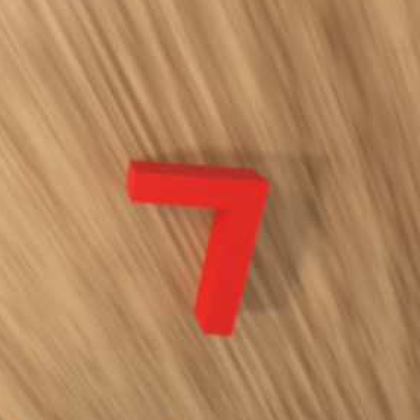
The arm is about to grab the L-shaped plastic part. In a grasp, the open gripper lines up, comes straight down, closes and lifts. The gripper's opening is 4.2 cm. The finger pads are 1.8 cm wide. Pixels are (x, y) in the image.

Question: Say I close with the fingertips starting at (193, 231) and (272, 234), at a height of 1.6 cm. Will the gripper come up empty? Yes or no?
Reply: No
